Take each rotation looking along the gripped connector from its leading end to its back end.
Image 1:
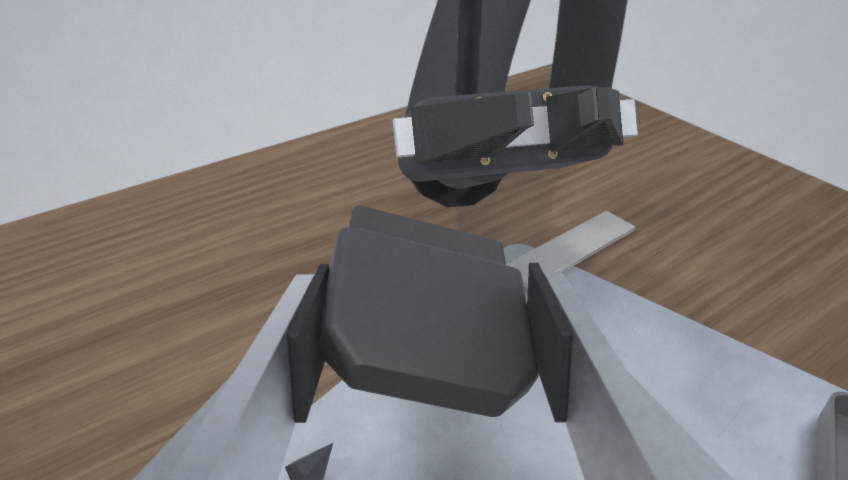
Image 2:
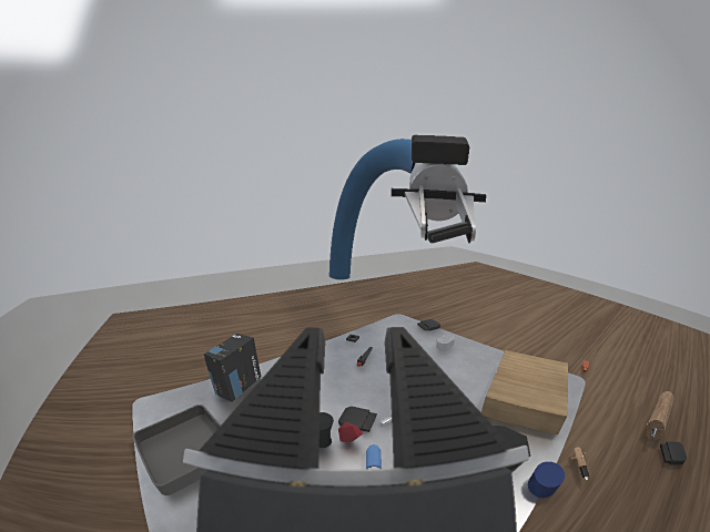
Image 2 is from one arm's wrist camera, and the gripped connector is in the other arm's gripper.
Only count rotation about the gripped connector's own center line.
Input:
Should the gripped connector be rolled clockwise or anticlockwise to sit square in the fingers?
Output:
Clockwise
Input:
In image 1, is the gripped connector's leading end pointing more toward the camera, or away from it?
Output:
Away
